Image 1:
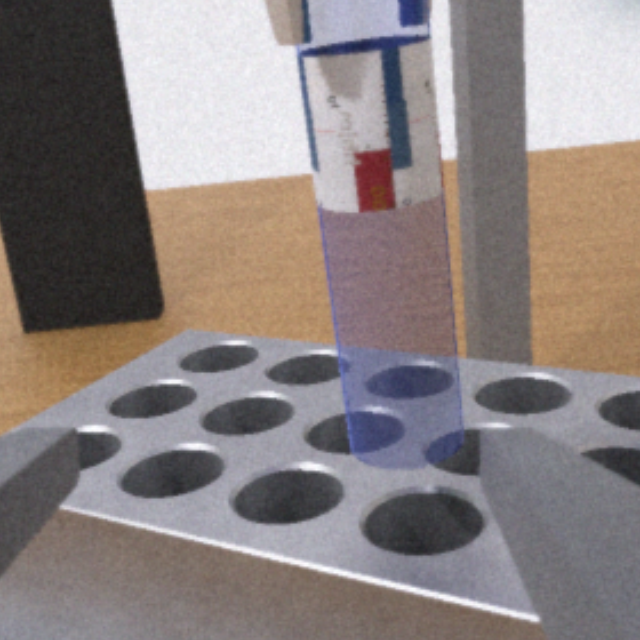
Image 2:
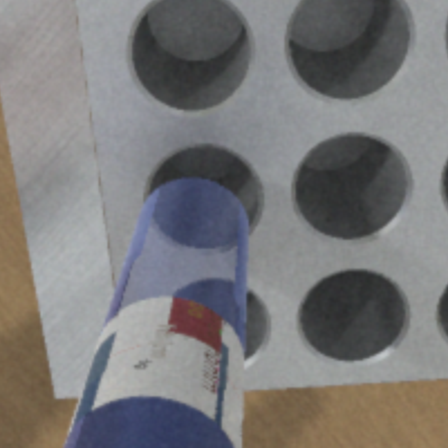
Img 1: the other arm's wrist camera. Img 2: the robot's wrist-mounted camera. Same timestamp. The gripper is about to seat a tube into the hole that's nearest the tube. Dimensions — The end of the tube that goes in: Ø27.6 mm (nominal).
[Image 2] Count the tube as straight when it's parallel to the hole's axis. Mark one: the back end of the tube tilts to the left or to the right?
left
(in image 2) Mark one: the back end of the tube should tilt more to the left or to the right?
right
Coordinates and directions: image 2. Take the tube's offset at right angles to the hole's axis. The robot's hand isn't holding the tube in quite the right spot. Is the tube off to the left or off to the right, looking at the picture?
It's off to the left.
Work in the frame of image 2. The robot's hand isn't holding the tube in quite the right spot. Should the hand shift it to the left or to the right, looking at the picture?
It should shift it to the right.
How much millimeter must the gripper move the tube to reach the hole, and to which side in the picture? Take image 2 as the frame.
2.3 mm to the right
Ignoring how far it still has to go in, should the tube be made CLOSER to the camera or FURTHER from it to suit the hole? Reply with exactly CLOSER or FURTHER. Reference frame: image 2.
FURTHER
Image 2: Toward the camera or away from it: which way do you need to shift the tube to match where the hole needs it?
Away
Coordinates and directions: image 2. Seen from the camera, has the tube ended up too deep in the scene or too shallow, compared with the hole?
Too shallow
